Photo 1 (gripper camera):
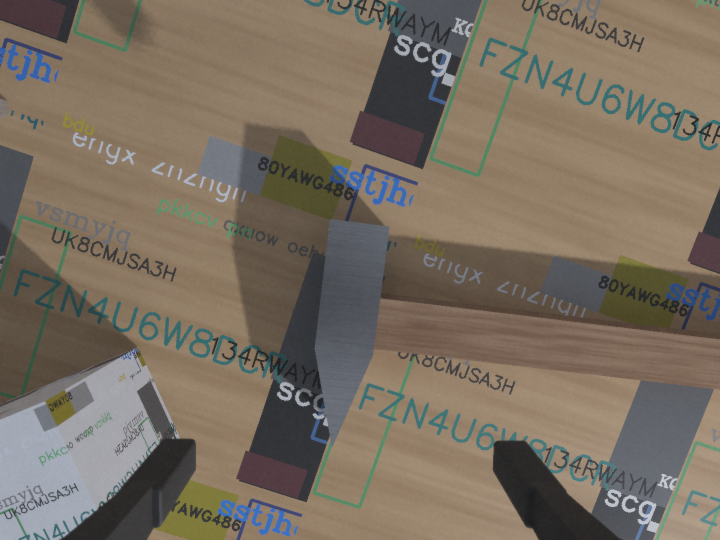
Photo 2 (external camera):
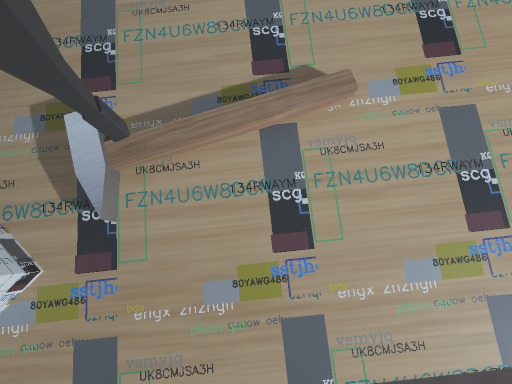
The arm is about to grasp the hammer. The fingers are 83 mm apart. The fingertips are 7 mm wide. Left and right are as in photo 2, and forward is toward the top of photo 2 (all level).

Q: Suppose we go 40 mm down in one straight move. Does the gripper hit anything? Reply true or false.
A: false
